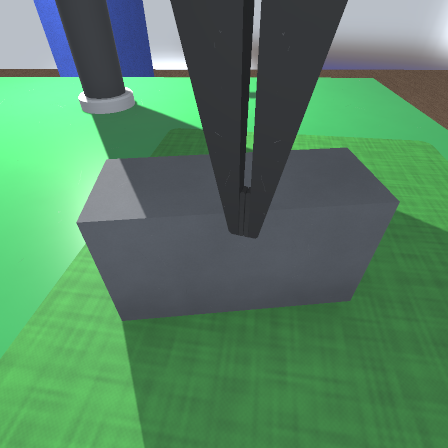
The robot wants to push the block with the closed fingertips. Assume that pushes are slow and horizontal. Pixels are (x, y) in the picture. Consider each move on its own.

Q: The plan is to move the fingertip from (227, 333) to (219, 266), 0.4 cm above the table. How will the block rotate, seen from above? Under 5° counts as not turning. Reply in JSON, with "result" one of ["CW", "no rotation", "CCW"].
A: {"result": "CW"}

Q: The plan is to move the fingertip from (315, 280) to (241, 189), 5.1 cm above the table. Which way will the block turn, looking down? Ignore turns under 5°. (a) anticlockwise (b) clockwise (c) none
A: a

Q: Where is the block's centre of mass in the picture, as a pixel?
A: (234, 233)
